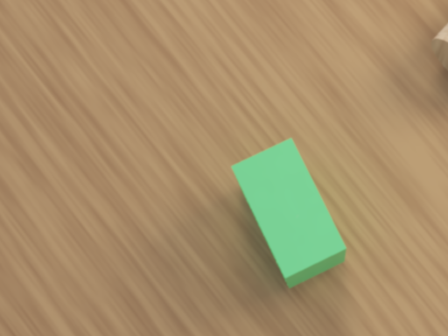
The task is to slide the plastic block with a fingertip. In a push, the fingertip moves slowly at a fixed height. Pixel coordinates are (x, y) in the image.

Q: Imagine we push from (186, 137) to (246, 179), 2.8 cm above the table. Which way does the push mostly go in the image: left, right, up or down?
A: right

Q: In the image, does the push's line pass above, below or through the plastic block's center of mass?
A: Through it

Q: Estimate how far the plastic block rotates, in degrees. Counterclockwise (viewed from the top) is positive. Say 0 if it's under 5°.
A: 0
